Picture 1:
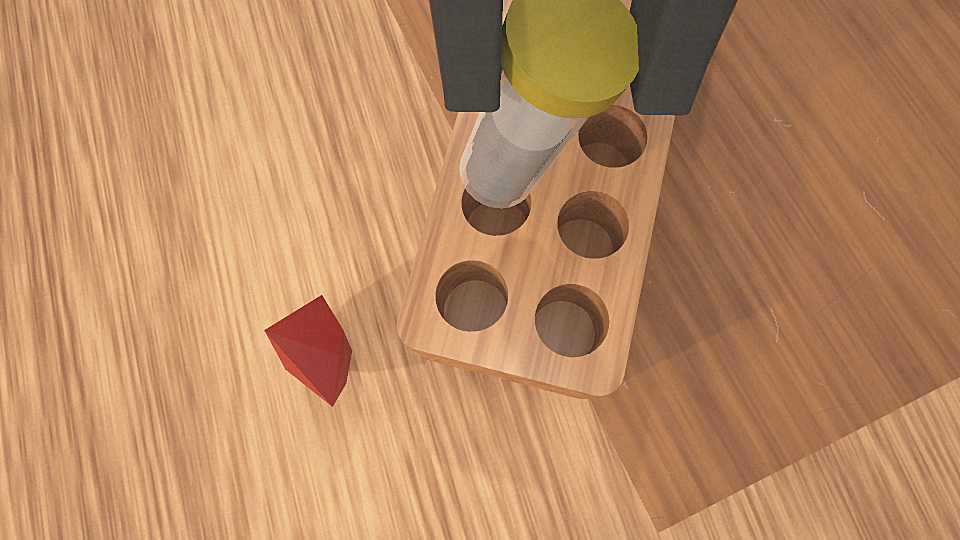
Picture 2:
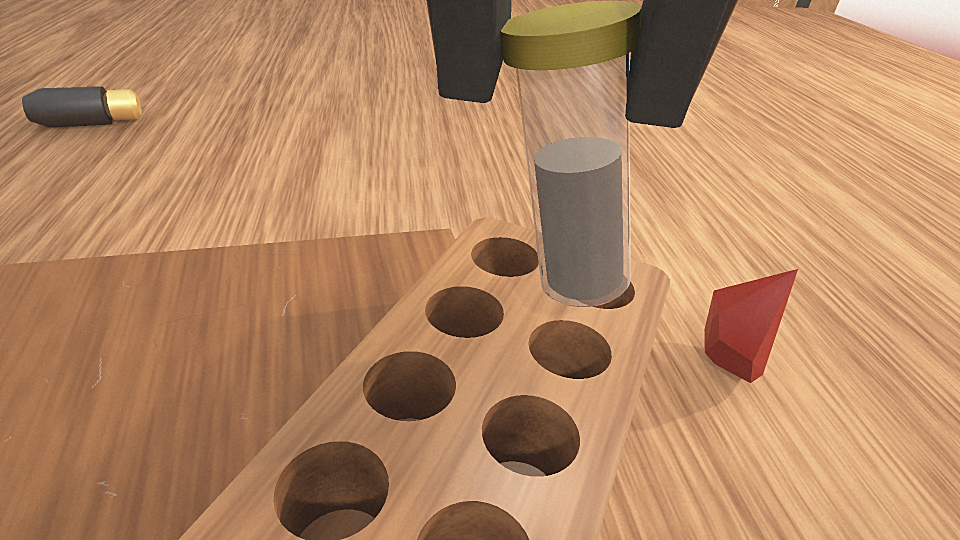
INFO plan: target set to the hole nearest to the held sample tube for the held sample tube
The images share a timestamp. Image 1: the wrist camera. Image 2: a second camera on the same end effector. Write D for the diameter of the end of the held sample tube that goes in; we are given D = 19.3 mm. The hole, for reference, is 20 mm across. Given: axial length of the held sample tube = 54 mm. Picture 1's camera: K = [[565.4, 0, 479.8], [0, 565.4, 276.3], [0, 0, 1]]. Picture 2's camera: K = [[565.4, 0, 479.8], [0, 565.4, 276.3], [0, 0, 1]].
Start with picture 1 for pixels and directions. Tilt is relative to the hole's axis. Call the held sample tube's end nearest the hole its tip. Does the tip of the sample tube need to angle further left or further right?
Further right
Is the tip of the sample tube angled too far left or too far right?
Too far left
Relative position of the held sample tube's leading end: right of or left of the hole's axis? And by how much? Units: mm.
0 mm
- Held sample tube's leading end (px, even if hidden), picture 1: [496, 173]
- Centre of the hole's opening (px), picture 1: [496, 202]
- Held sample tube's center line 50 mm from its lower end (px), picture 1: [566, 52]
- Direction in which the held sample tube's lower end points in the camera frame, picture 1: [-0.21, 0.23, 0.95]
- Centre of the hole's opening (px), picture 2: [570, 347]
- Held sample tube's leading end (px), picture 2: [585, 282]
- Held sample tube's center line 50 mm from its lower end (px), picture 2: [569, 44]
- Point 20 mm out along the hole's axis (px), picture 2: [586, 281]
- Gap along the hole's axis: 20 mm
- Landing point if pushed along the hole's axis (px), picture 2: [569, 347]
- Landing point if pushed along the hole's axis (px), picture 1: [496, 202]
